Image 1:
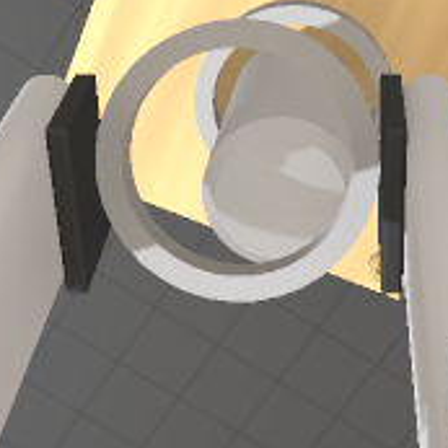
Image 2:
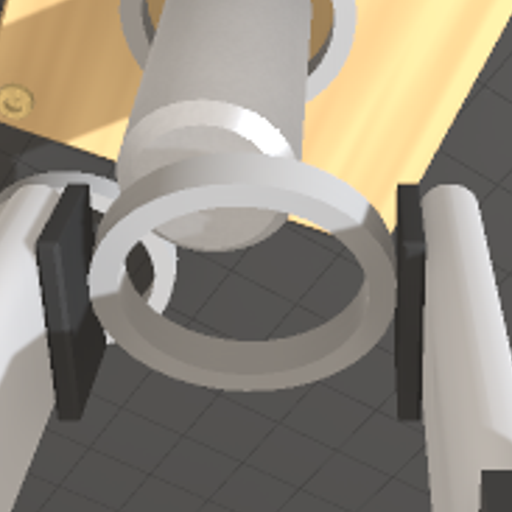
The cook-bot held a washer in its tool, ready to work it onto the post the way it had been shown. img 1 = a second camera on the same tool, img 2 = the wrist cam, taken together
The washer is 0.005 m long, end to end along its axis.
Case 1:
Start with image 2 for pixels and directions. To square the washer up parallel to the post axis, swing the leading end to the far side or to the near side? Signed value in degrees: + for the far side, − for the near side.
8

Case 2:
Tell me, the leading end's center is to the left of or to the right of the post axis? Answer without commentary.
Right

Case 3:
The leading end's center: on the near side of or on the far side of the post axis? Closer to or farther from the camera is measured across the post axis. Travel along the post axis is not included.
Far side

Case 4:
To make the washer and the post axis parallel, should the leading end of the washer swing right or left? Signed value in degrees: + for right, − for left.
3

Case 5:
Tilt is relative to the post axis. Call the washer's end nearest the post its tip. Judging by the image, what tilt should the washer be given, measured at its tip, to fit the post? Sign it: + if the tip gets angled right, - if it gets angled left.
3°
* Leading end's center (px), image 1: (242, 155)
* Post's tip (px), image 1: (280, 199)
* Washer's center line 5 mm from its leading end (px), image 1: (237, 163)
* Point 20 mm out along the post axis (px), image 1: (271, 264)
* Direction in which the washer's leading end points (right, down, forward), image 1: [0.02, -0.13, 0.99]
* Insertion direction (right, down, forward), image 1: [0.00, -0.27, 0.96]
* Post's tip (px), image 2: (206, 189)
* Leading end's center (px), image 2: (246, 263)
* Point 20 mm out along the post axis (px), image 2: (185, 303)
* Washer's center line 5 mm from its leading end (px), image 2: (244, 295)
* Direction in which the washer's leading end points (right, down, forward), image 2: [-0.02, -0.69, 0.72]
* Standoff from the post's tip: 4.2 mm
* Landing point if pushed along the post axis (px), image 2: (249, 241)
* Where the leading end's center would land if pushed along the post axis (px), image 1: (245, 145)
